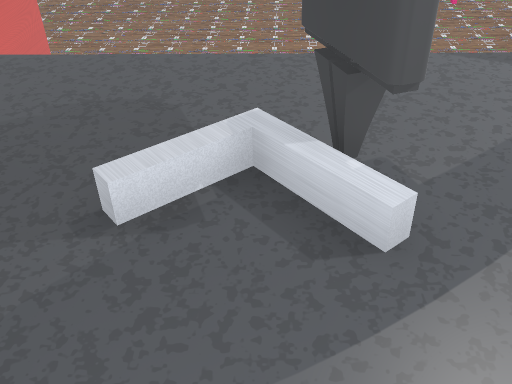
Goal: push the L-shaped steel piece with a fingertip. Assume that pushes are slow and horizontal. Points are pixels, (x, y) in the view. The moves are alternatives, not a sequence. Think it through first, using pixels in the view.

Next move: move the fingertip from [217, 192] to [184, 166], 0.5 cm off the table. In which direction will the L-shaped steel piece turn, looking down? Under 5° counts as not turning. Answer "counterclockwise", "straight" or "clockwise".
Center of mass: [255, 169]
Looking along the push, its line passes 2.8 cm left of the center of mass.
Pushing on the left turns it clockwise.
Answer: clockwise

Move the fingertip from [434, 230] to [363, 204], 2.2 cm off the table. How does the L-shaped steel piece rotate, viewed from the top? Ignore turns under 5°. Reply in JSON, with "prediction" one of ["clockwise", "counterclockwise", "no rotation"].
Center of mass: [255, 169]
Looking along the push, its line passes 0.2 cm left of the center of mass.
That leaves almost no lever to turn it.
Answer: {"prediction": "no rotation"}

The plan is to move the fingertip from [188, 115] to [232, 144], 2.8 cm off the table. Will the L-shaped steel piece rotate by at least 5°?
Center of mass: [255, 169]
Looking along the push, its line passes 0.2 cm right of the center of mass.
That leaves almost no lever to turn it.
Answer: No
